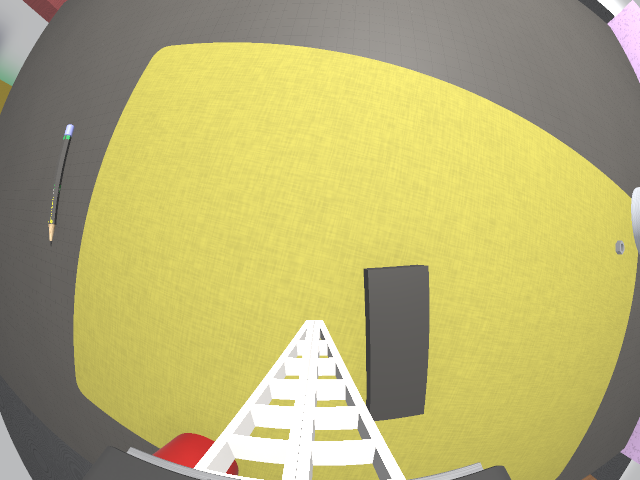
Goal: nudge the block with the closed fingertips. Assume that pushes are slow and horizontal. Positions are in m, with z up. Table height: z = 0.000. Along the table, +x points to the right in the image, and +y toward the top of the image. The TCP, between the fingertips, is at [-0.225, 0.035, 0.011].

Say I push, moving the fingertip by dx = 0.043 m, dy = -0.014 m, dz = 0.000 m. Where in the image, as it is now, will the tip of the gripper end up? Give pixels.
[388, 345]

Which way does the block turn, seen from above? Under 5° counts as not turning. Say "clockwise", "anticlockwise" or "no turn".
no turn
